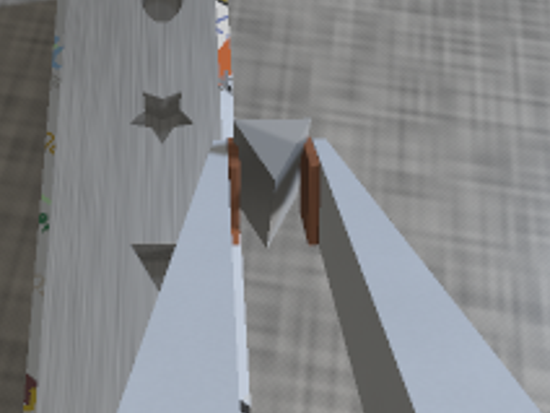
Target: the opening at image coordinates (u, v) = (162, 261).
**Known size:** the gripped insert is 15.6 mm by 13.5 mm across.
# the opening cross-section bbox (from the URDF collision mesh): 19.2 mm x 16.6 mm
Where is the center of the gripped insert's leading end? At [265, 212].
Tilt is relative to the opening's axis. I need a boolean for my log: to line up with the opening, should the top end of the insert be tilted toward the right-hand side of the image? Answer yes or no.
yes
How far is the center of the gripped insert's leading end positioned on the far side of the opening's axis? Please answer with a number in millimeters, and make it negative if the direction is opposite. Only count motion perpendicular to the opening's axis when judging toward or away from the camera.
-7.6
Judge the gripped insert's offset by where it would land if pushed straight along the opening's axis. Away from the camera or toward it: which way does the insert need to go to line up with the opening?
away
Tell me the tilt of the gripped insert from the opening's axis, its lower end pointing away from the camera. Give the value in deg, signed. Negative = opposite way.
1
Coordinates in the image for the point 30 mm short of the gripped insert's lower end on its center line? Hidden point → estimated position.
[271, 153]
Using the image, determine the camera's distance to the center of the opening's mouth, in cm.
25.3 cm
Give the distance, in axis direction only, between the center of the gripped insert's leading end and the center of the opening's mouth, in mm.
59.8 mm
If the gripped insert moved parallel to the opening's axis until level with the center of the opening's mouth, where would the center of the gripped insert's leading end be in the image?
[245, 294]
